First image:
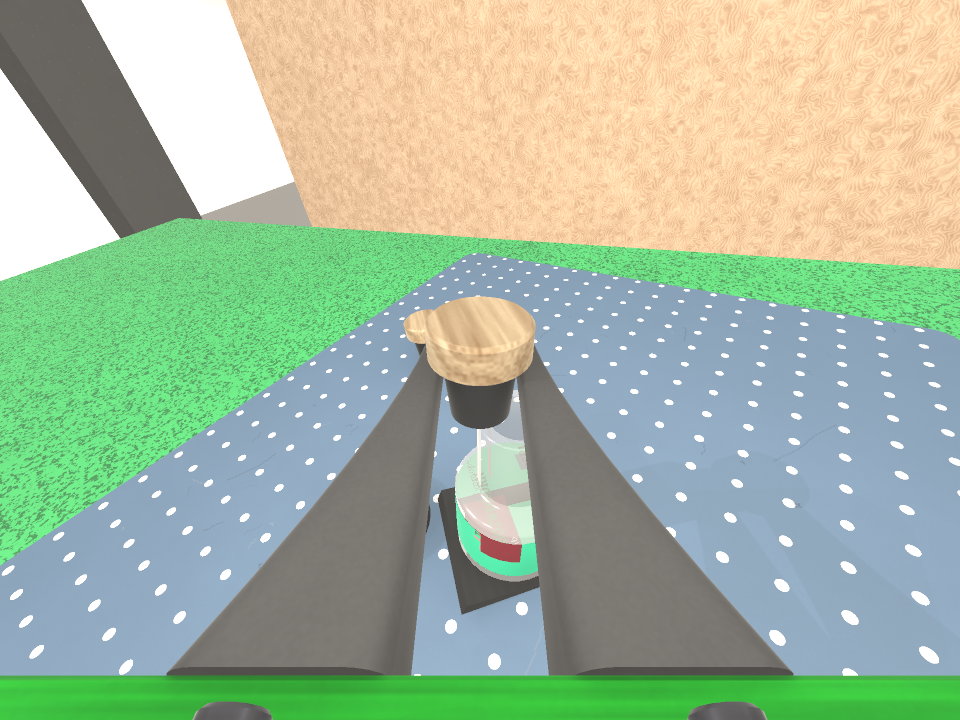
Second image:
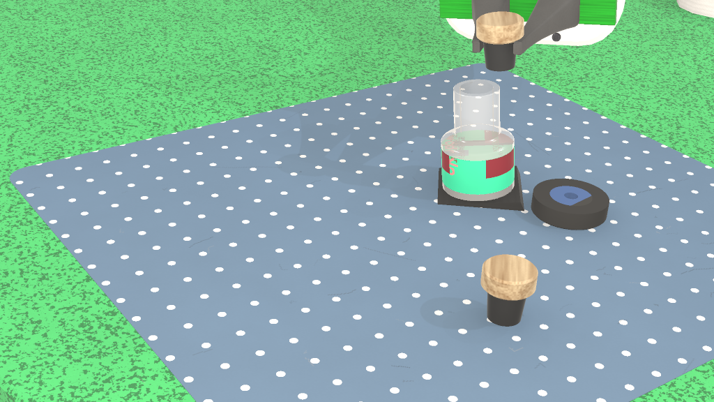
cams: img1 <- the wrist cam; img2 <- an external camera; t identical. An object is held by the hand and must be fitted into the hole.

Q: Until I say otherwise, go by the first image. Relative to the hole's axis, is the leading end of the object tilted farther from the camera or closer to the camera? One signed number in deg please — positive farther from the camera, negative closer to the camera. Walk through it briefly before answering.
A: If it were straight, the object would be seen about 46° from end-on
It's seen about 48° from end-on
Its rear end leans 48 - 46 = 2° farther from the camera, so its leading end points closer to the camera
=> -2
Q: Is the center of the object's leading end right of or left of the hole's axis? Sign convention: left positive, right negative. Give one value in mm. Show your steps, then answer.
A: Leading end at (480, 407), hole at (519, 417)
Gap along the axis ≈ 10.2 mm
Pushed straight in, it lands at (480, 434)
Its miss has a component of 38.5 px left
Scale that way ≈ 3.62 px/mm
Offset = 38.5 / 3.62 = 10.6 mm
=> 10.6
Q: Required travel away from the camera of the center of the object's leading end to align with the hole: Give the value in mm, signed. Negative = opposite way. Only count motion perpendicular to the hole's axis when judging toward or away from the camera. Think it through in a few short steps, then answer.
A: The first image: leading end at (480, 407), hole at (519, 417)
The second image: leading end at (500, 65), hole at (476, 87)
Let g be the gap along the axis, d the offset away from the first image's camera, and s the offset to the right in the first image
s ≈ -10.7 mm
In the first image it looks 1.4 mm out along the axis: 0.71 g + 0.7 d + 0.05 s = 1.4
In the second image it looks 10.8 mm out along the axis: 0.93 g - 0.35 d + 0.12 s = 10.8
Solving: g = 10.2 mm, d = -7.5 mm
=> 7.5
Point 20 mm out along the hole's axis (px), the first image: (524, 360)
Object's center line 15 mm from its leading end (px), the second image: (500, 38)
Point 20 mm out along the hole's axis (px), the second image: (475, 51)
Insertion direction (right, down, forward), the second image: [0.07, 0.88, 0.47]
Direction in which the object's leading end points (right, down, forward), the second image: [0.08, 0.87, 0.48]
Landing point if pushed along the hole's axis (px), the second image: (500, 84)
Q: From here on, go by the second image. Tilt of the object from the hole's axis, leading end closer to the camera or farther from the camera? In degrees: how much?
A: 1° farther
